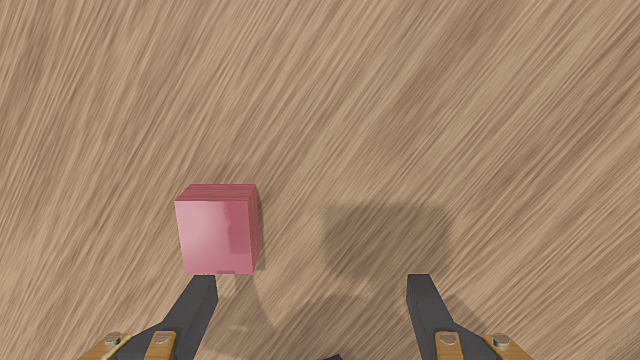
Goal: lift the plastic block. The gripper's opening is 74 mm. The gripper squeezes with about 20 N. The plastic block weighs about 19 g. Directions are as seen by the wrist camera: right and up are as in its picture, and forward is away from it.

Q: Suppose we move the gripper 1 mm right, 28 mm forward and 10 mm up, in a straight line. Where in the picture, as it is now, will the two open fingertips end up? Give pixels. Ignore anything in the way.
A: (234, 249) and (395, 248)

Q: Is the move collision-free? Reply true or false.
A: false
